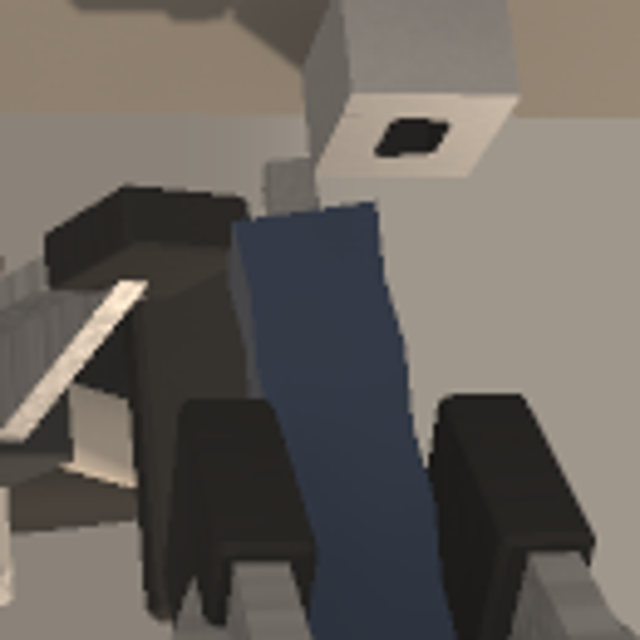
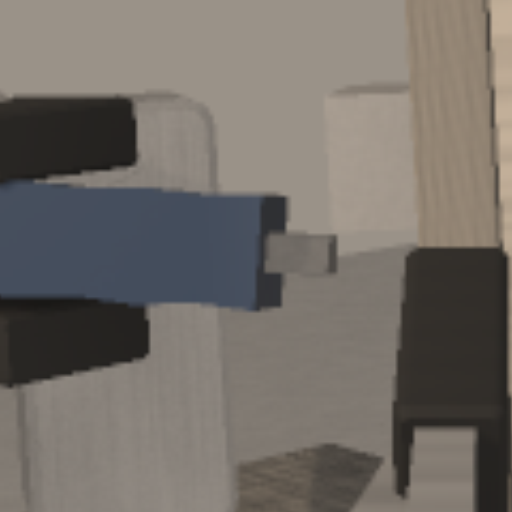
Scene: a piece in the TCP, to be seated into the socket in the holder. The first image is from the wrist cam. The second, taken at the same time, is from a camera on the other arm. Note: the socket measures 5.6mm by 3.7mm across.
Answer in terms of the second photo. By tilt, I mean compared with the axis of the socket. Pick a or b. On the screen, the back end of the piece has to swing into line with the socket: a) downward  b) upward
a
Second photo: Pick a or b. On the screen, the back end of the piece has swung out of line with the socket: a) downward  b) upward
b
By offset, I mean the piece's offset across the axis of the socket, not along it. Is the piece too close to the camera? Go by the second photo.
Yes.
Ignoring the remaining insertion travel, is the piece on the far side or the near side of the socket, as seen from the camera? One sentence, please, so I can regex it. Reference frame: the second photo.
It is on the near side.
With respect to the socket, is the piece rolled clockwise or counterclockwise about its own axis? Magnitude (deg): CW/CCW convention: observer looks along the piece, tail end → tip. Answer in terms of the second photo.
Can't tell exactly from this view: probably between 19.0 degrees clockwise and 13.0 degrees counterclockwise. I'd look again from closer, or from another side.
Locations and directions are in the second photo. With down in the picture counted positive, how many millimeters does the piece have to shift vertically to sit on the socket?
-8.0 mm
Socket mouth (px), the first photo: (412, 137)
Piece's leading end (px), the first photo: (286, 172)
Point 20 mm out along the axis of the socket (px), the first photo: (444, 441)
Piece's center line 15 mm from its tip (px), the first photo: (326, 391)
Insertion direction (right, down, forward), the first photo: [0.00, -0.92, 0.39]
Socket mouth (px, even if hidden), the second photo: (341, 156)
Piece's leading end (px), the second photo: (333, 255)
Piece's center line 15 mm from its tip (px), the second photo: (149, 244)
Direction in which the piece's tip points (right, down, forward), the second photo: [1.00, 0.05, -0.08]
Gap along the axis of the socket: 0.3 mm
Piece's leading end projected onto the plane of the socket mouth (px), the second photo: (337, 255)
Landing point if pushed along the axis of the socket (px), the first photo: (285, 167)
